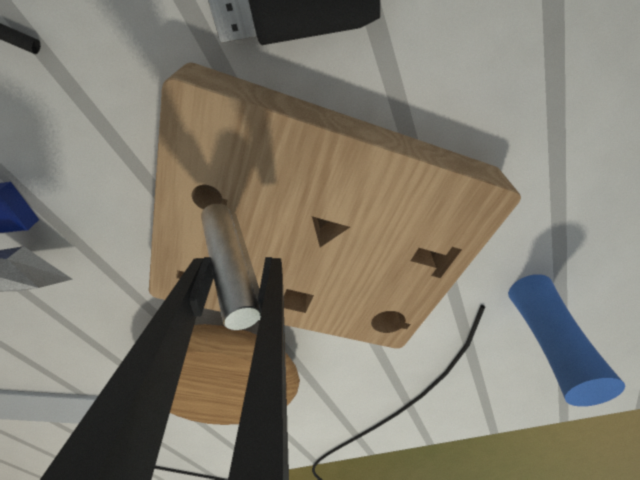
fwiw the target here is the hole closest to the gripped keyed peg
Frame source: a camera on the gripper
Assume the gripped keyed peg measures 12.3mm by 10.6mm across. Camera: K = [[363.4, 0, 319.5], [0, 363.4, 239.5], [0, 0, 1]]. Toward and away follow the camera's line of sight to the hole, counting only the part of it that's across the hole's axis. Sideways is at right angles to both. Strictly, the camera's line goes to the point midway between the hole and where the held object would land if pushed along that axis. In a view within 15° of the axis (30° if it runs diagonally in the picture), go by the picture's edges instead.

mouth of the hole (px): x=207, y=198
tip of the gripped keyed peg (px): x=215, y=214
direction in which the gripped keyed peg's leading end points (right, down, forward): [-0.35, -0.67, 0.66]
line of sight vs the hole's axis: 36 degrees
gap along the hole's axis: 3.7 mm
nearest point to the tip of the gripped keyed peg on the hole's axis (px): x=204, y=203
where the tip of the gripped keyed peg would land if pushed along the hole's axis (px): x=218, y=209
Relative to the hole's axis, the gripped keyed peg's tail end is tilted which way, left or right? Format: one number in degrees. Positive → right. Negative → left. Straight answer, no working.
21
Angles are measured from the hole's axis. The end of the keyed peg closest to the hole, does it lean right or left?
It leans left.
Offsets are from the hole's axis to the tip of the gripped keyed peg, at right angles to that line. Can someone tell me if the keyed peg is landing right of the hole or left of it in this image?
It's landing right of it.
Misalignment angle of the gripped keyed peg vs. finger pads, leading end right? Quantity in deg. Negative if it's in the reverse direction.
-20
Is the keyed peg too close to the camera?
No.
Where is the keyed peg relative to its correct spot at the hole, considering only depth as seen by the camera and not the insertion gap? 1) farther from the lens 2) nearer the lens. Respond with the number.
1
